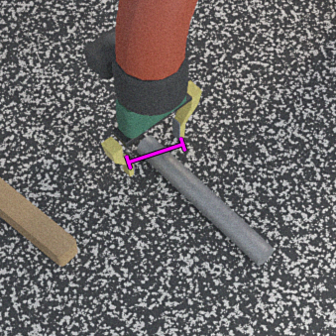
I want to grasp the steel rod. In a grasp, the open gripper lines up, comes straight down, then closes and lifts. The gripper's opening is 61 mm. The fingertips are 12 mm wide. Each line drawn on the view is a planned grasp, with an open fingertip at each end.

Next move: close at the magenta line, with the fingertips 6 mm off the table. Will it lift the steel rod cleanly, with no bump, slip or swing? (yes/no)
no
